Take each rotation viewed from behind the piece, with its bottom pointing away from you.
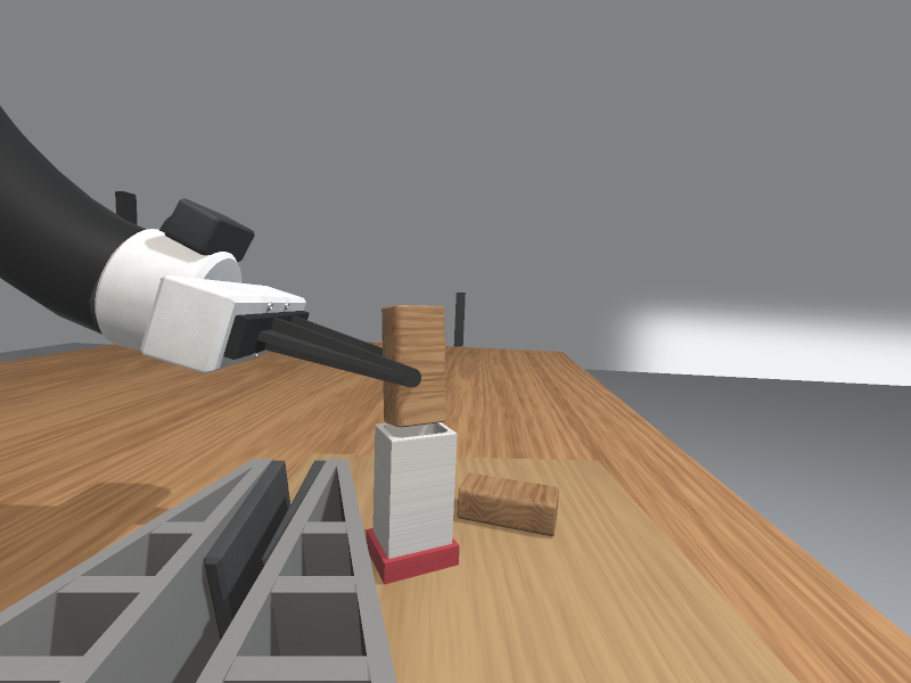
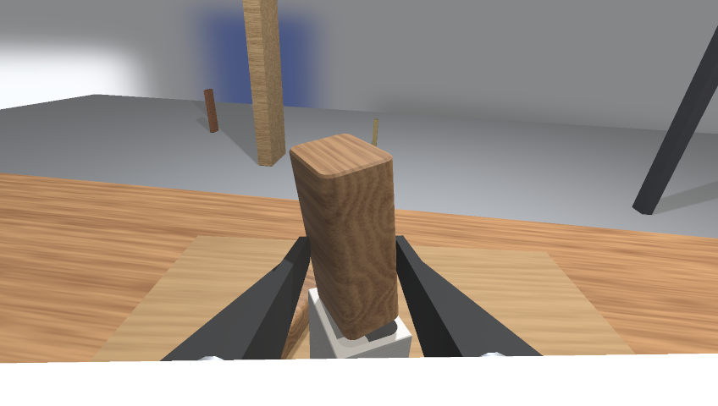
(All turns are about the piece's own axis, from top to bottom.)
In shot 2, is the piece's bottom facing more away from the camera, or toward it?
Away

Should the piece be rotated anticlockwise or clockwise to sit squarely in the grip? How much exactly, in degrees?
28° clockwise

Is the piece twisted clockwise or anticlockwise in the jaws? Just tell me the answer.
Anticlockwise
